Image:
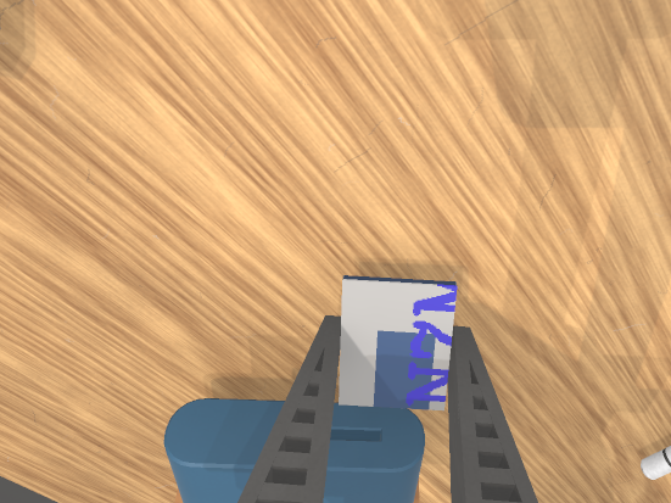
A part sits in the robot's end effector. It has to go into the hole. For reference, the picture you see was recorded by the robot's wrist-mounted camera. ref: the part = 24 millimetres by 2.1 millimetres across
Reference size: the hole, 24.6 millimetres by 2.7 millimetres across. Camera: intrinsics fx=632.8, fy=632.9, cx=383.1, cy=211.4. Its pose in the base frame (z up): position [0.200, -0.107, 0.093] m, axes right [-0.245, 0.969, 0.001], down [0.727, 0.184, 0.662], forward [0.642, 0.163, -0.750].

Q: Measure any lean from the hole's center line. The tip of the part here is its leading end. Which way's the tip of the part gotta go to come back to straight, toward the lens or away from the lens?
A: Away
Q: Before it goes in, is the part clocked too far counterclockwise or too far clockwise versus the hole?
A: clockwise
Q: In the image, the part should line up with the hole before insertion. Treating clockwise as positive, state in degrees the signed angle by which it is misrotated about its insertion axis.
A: +3°
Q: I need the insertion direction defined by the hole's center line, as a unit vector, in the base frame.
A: [0.98, 0.19, 0.00]
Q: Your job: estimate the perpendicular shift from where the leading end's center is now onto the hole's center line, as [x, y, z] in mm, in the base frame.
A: [2.6, -13.6, -1.5]
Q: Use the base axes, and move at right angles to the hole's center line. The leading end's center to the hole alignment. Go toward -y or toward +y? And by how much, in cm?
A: -y, 1.36 cm
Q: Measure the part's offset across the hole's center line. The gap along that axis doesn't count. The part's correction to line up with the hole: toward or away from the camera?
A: Away
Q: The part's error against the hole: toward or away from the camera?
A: Toward
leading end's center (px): (391, 405)
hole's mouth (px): (330, 433)
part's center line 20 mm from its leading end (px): (396, 329)
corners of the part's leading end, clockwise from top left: (339, 399), (443, 405), (444, 411), (338, 405)
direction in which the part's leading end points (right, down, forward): [-0.05, 0.93, 0.36]
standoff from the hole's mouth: 1.59 cm
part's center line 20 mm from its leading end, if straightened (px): (398, 352)
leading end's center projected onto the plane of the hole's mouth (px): (387, 440)
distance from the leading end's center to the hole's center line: 1.39 cm
